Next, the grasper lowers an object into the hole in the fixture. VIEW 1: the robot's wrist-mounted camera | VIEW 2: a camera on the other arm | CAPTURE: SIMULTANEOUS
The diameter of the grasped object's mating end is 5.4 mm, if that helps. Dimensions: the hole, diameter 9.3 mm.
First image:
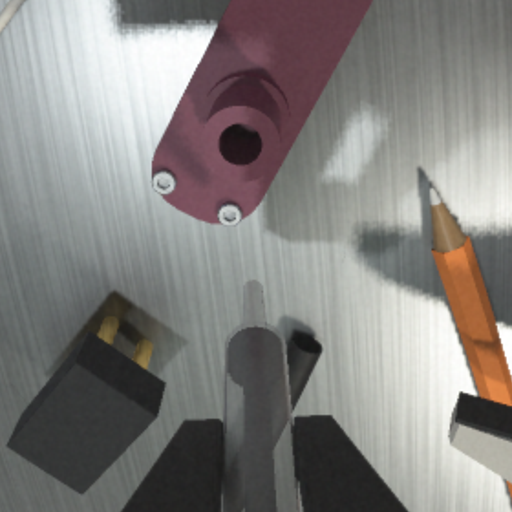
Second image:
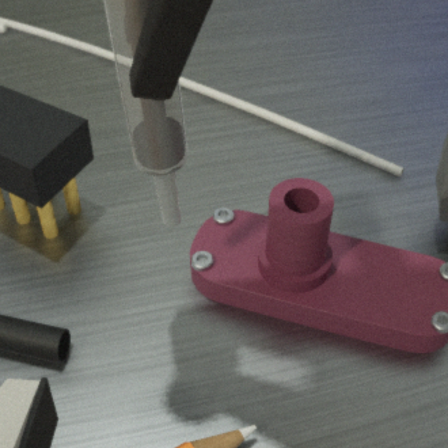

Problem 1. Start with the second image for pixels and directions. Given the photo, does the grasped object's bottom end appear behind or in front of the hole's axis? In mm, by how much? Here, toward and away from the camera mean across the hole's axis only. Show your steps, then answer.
The second image: tip at [172, 220], hole at [301, 200]
The first image: tip at [253, 288], hole at [240, 144]
Let g be the gap along the axis, d the offset away from the second image's camera, and s the offset to the right in the second image
s ≈ -32.7 mm
In the second image it looks -8.6 mm out along the axis: 0.71 g + 0.7 d + 0.09 s = -8.6
In the first image it looks 9.3 mm across the axis (right is positive): -1.0 d - 0.03 s = 9.3
Solving: g = 0.2 mm, d = -8.3 mm
Answer: In front, 8.3 mm
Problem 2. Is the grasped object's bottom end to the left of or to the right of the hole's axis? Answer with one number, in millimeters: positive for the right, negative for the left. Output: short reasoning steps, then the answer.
Tip at [172, 220], hole at [301, 200]
Gap along the axis ≈ 0.3 mm
Pushed straight in, it lands at [172, 221]
Its miss has a component of 129.3 px to the left
Scale that way ≈ 3.95 px/mm
Offset = 129.3 / 3.95 = 32.7 mm
Answer: -32.7
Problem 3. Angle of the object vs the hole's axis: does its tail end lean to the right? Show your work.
Tip at [172, 220]
50 mm back along its center line: [146, 59]
If it were straight, that would be at [160, 49]
The difference has a component of 12.9 px to the left
At about 4.96 px/mm, that's 12.9 / 4.96 = 2.6 mm
Its tail end leans asin(2.6 / 50) = 3° that way, so its tip points to the right
Answer: No
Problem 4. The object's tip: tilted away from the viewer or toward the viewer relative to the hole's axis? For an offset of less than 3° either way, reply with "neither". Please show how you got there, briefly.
If it were straight, the object would be seen about 44° from end-on
It's seen about 40° from end-on
Its tail end leans 44 - 40 = 4° toward the viewer, so its tip points away from the viewer
Answer: Away
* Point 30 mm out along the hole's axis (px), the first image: [230, 194]
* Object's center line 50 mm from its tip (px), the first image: [258, 435]
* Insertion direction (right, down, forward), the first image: [0.05, -0.36, 0.93]
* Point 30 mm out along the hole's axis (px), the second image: [312, 107]
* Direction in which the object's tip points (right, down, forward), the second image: [0.00, 0.65, 0.76]
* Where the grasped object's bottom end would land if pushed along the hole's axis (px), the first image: [253, 287]
